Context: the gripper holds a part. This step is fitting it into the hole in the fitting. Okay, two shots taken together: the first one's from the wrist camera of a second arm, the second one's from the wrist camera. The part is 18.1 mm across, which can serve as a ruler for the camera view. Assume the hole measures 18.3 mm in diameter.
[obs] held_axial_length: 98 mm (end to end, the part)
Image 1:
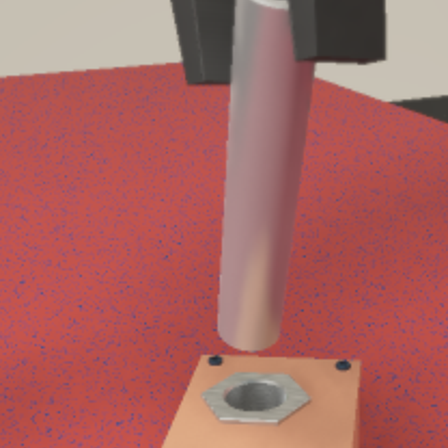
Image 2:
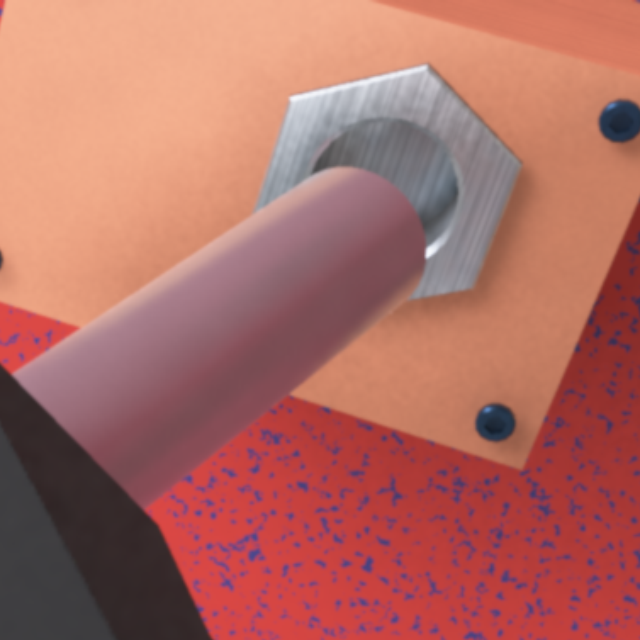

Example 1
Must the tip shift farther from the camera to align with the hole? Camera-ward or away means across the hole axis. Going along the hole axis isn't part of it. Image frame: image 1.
yes
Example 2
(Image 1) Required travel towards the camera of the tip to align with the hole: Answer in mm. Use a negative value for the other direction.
-1
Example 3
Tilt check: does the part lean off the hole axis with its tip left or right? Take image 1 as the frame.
left
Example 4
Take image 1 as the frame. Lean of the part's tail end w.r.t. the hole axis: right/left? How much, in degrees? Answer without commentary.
6° right
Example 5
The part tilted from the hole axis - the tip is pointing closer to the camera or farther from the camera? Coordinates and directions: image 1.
farther
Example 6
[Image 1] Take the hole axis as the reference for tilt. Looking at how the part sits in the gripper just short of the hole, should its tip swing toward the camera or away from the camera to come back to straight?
Its tip should swing 20° toward the camera.
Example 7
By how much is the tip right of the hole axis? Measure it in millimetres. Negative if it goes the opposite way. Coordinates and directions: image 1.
-1
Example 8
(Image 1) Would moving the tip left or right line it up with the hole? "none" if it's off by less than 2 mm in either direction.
none
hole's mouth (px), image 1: x=255, y=394
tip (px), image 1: x=249, y=328
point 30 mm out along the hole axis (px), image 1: x=251, y=302
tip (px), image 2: x=352, y=242
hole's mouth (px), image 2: x=381, y=195
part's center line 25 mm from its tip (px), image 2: x=242, y=322
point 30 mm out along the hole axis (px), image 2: x=355, y=274
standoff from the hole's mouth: 23 mm
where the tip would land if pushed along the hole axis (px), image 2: x=372, y=185
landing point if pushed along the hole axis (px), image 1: x=252, y=397
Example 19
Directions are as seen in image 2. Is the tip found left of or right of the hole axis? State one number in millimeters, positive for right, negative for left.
-1
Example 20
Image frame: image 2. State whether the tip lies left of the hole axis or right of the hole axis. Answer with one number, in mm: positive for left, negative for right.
1
